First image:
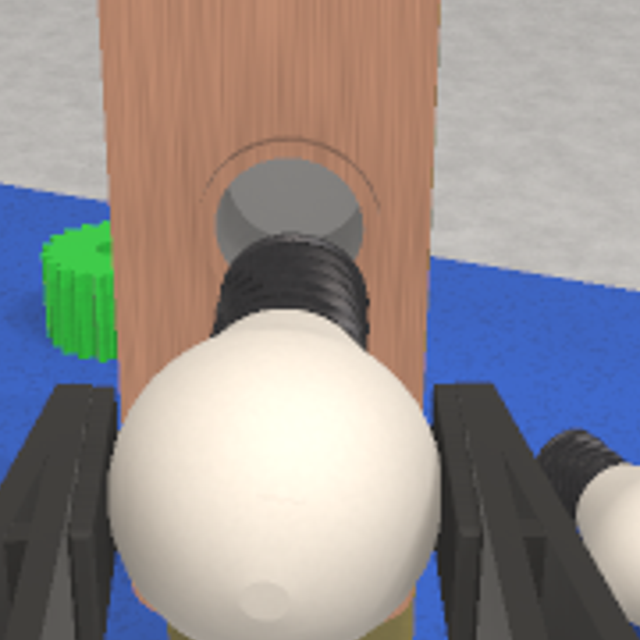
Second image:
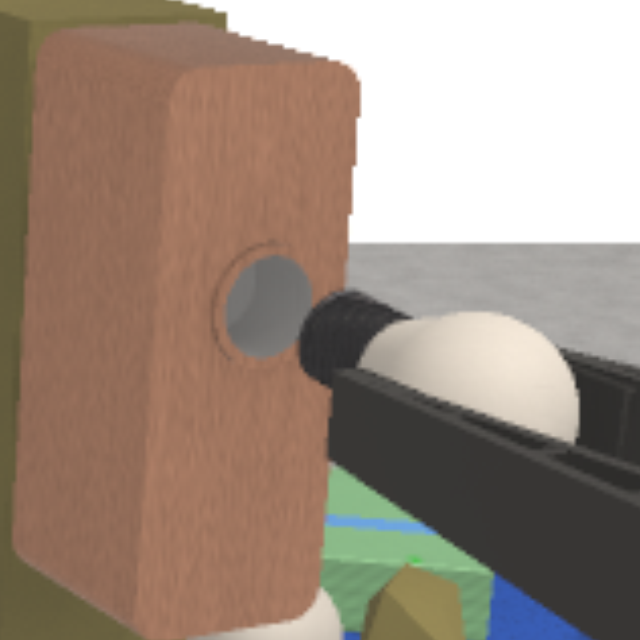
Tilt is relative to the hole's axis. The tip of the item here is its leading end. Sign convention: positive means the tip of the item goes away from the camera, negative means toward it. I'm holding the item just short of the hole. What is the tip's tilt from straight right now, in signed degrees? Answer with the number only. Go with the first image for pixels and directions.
-5

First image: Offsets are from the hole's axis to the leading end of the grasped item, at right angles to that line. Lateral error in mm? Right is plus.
1.6 mm
